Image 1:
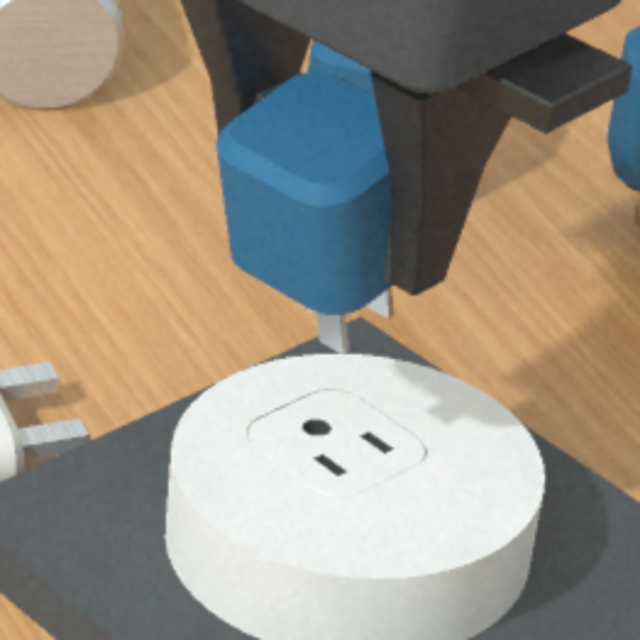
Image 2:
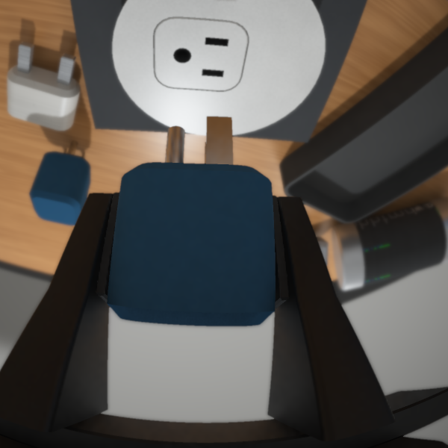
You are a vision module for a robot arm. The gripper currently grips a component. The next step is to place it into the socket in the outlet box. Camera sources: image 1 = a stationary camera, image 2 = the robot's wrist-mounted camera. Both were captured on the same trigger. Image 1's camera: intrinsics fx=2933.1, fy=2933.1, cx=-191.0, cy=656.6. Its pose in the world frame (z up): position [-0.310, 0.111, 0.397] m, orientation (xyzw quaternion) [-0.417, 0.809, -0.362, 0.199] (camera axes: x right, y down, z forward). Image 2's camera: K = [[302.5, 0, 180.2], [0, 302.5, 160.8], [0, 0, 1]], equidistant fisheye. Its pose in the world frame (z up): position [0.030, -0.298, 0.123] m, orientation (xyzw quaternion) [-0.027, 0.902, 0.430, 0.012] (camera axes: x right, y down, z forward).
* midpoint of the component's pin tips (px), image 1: (337, 318)

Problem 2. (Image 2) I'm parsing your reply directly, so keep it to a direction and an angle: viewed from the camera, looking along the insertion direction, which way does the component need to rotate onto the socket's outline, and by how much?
clockwise 4°

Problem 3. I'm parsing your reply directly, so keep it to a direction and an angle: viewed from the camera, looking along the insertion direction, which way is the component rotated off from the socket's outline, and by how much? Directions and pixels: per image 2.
counterclockwise 4°
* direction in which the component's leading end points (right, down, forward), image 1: [0.21, 0.65, 0.73]
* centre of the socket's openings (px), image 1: (336, 441)
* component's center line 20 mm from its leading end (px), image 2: (195, 200)

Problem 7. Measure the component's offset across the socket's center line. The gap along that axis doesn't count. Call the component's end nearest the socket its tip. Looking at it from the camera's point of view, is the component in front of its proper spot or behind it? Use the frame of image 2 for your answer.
behind

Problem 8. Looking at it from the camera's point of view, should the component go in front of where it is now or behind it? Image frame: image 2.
front
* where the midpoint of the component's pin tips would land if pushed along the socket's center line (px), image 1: (322, 447)
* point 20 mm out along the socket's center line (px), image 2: (199, 92)
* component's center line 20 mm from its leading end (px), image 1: (330, 241)
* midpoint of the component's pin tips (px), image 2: (198, 129)
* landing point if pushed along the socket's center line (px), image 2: (198, 65)

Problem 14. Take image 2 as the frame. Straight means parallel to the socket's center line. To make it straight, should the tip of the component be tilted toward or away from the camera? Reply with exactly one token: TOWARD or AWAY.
AWAY

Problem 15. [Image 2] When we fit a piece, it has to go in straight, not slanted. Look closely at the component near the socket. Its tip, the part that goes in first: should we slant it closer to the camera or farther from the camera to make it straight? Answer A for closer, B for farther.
B
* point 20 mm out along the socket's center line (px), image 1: (346, 361)
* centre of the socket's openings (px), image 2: (199, 56)
